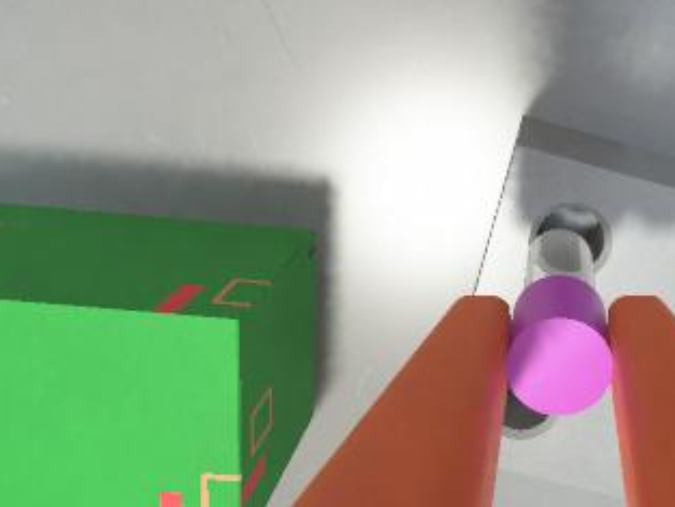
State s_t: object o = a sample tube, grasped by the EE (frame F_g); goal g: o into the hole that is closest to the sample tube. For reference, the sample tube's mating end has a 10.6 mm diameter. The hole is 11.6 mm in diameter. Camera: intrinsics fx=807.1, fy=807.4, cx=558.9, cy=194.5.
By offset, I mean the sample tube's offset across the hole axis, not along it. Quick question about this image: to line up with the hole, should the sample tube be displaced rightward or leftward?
It should be displaced rightward.
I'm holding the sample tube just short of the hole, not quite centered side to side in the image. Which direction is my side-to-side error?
Leftward.
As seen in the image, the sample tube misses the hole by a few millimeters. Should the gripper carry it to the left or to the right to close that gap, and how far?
To the right, 2.0 mm
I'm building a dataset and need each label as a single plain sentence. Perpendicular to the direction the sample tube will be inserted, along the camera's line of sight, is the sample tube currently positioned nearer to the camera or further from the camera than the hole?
It is positioned further from the camera.
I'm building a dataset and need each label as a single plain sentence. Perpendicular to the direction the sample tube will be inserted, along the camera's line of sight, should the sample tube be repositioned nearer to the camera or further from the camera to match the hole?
It should be repositioned nearer to the camera.
